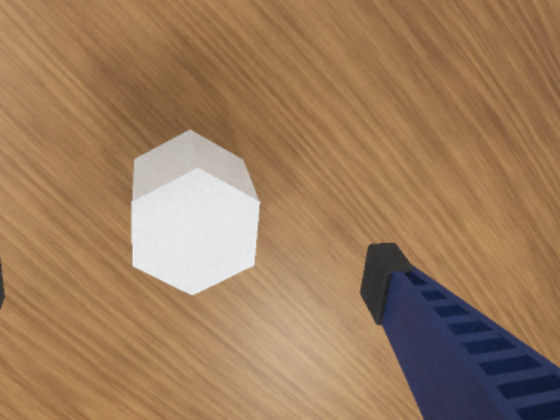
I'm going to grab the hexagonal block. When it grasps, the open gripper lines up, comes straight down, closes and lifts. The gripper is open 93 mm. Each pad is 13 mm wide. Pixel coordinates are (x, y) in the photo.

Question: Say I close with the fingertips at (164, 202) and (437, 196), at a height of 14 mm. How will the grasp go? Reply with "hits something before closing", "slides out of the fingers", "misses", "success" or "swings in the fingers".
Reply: hits something before closing
